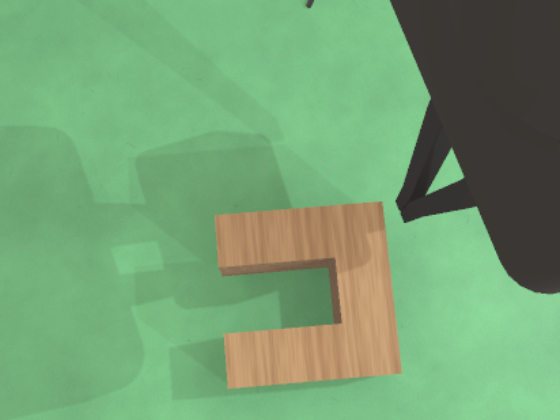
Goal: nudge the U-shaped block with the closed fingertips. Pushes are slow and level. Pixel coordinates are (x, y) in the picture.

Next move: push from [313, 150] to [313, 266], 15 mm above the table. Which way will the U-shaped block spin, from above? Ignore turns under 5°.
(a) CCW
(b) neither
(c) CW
b
